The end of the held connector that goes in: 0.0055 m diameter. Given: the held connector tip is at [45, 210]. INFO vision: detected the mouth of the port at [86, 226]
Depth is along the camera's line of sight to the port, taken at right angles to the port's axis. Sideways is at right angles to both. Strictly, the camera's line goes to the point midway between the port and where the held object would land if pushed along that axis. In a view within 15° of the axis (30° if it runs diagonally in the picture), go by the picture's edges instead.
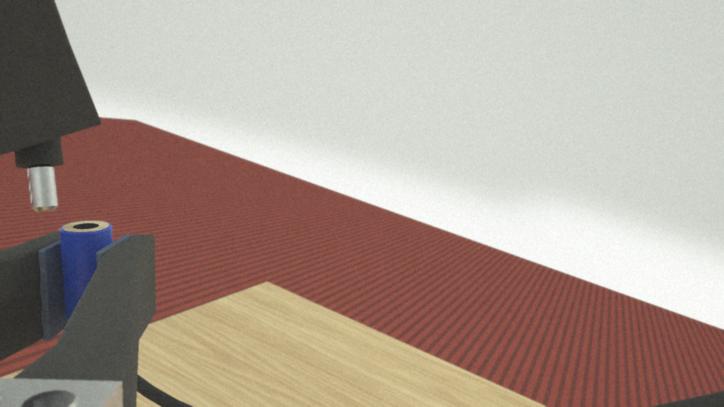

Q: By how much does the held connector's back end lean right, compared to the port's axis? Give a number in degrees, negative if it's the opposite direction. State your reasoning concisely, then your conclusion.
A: Tip at [45, 210]
10 mm back along its center line: [40, 169]
If it were straight, that would be at [42, 169]
The difference has a component of 2.0 px left
At about 4.85 px/mm, that's 2.0 / 4.85 = 0.4 mm
Its back end leans asin(0.4 / 10) = 2° that way, so its tip points right
=> -2
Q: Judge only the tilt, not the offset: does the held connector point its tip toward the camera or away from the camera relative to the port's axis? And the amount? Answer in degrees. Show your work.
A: If it were straight, the held connector would be seen about 77° from end-on
It's seen about 94° from end-on
Its back end leans 94 - 77 = 17° away from the camera, so its tip points toward the camera
=> Toward, 17°
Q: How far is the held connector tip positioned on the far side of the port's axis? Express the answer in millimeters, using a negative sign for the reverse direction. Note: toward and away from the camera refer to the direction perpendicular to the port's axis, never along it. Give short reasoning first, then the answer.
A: Tip at [45, 210], port at [86, 226]
Gap along the axis ≈ 4.9 mm
Pushed straight in, it lands at [46, 230]
Its miss has a component of 1.4 px toward the camera
Scale that way ≈ 1.05 px/mm
Offset = 1.4 / 1.05 = 1.3 mm
=> -1.3
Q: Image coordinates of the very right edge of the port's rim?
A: [99, 225]
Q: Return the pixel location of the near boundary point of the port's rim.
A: [86, 229]
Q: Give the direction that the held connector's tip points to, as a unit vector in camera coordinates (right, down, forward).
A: [0.12, 0.99, -0.02]
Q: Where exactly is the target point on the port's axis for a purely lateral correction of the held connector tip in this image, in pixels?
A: [84, 207]
